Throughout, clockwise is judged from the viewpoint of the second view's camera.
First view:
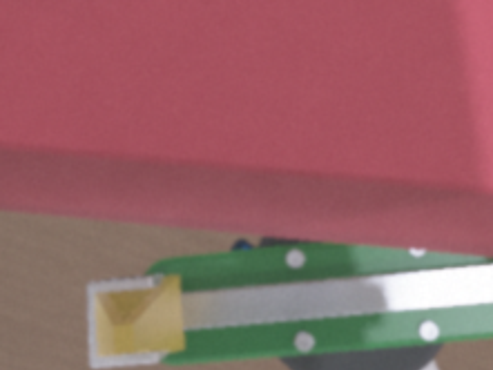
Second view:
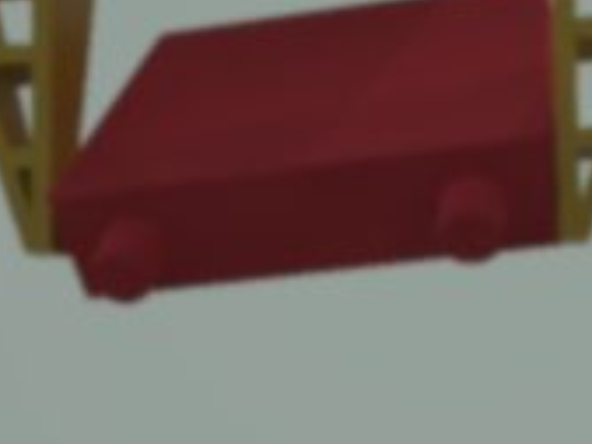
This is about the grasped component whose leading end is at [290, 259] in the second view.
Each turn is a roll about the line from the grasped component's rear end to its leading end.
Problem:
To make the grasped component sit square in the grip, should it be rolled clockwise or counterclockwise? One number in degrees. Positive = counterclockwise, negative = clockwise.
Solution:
-5

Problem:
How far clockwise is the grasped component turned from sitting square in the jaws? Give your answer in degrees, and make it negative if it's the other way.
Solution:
-5
